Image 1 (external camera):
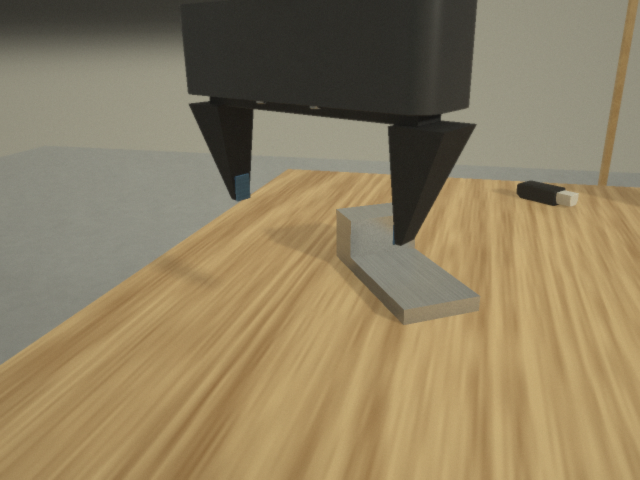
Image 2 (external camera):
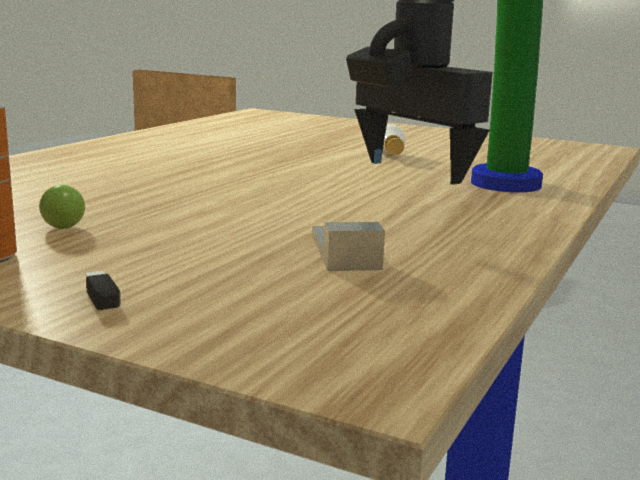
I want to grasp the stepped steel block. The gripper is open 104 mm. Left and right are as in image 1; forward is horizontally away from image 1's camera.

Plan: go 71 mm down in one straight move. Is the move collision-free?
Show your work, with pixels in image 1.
Path of the gripper's tip: (312, 218) to (315, 340)
Height above the table: 65 mm to -6 mm
After 65 mm, a finger hits the table at (399, 362).
Answer: No.
